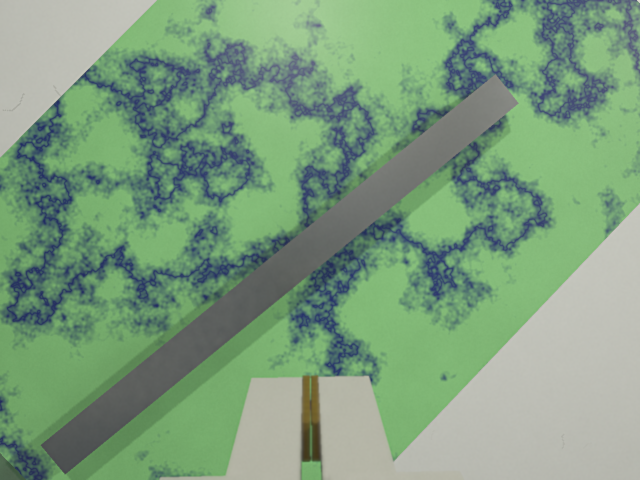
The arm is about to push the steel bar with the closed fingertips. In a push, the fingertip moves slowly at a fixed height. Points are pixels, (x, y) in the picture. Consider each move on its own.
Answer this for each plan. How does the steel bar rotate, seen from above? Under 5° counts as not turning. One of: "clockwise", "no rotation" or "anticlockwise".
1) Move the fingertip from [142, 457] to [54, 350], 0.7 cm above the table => clockwise
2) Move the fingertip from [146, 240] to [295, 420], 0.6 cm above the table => anticlockwise
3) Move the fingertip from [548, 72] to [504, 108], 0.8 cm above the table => no rotation
